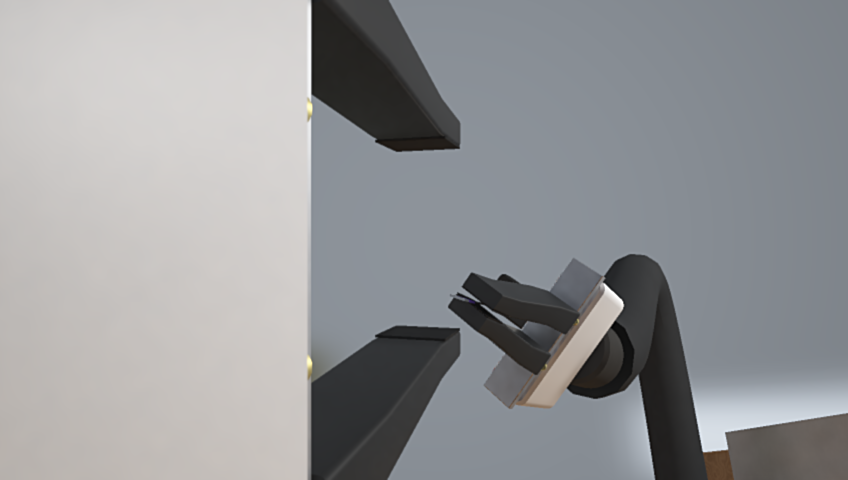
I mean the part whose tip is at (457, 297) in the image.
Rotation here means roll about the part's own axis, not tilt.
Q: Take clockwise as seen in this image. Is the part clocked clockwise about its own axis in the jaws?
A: No

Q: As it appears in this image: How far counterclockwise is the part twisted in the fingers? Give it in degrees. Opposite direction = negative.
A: 18.2

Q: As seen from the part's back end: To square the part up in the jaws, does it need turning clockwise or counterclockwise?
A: Counterclockwise
